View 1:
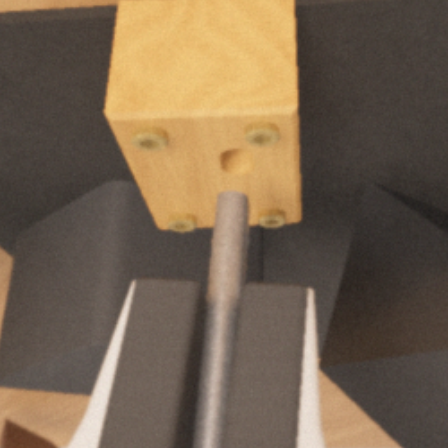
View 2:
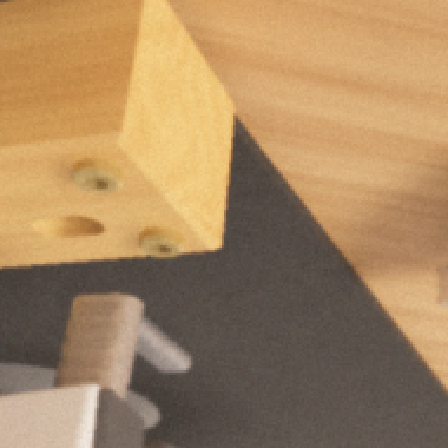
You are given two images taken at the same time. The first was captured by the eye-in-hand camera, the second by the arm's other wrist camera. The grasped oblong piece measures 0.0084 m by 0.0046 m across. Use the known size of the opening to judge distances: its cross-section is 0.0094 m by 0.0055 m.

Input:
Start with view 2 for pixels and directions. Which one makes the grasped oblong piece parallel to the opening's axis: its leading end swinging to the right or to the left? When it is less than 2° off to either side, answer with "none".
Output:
left
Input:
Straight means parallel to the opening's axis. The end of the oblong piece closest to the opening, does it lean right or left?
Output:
It leans right.
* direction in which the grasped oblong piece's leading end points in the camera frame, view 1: [-0.01, -0.85, 0.52]
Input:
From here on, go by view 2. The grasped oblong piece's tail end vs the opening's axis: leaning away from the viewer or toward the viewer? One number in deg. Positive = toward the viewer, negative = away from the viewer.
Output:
+2
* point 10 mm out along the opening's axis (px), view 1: (236, 219)
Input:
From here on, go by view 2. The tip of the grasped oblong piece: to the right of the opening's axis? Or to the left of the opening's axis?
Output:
right
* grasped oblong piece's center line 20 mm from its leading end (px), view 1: (222, 342)
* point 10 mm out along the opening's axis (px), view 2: (53, 305)
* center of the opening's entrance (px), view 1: (237, 162)
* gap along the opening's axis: 10.1 mm
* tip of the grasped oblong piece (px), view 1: (233, 202)
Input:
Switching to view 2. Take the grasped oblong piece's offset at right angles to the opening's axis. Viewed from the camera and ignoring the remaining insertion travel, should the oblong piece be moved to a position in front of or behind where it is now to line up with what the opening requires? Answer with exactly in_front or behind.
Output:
behind
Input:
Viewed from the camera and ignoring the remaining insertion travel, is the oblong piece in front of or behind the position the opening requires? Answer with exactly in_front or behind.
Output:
in_front
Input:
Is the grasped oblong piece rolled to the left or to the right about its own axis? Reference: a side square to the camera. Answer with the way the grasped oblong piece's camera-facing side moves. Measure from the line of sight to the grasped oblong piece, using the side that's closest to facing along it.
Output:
left
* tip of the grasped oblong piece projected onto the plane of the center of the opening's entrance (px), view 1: (234, 141)
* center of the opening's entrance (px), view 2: (68, 227)
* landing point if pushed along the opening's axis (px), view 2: (121, 223)
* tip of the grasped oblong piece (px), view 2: (108, 303)
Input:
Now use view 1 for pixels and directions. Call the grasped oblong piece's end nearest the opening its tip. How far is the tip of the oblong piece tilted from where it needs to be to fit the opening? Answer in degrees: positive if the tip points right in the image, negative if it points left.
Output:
+4°
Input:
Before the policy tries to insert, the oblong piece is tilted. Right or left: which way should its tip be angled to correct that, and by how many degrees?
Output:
Left, 4 degrees
